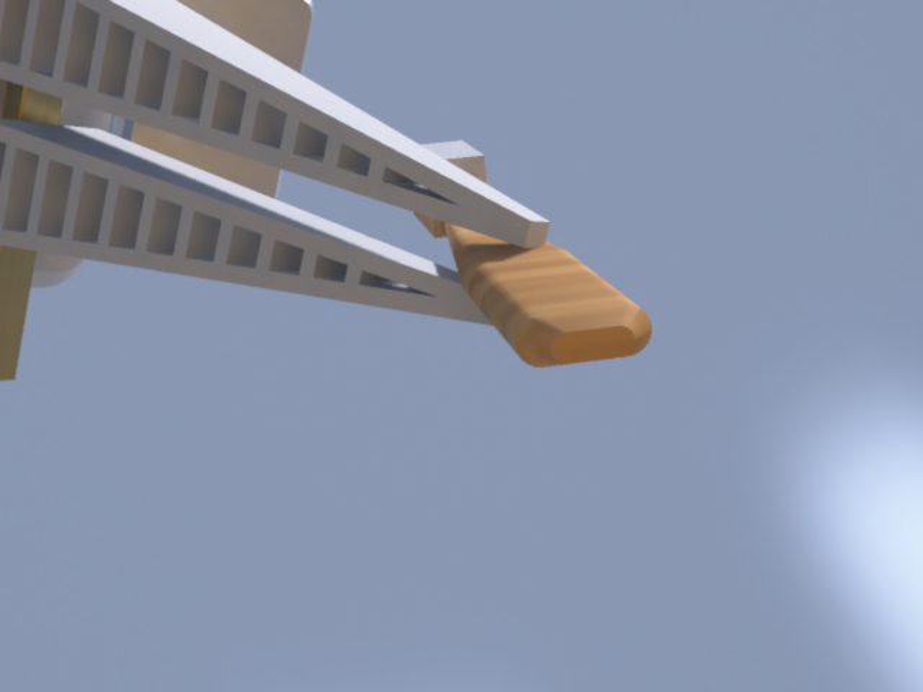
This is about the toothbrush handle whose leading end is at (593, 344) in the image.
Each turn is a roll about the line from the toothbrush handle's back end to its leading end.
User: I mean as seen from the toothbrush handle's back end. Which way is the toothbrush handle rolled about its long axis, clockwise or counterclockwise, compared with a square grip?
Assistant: clockwise

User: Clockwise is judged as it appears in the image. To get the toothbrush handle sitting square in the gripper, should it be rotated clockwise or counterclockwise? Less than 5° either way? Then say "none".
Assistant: clockwise

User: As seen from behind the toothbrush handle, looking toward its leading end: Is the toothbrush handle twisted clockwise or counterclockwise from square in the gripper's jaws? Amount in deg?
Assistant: 18° clockwise

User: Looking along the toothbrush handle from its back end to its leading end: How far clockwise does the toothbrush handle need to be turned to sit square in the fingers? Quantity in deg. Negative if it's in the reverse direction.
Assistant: -18
